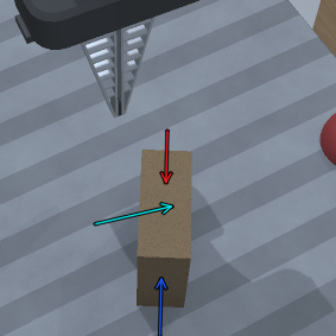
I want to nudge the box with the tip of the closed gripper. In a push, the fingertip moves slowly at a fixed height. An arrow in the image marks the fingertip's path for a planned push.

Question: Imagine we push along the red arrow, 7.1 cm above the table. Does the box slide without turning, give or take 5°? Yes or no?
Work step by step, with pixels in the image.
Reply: The push goes from (167, 130) to (166, 182).
In the image, it goes mostly down.
The center of mass is at (163, 230). Projected to the push's height, it's at (164, 213).
The push's line passes through the center of mass.
Pushing down, through the center of mass, slides it with almost no turn.
Answer: Yes
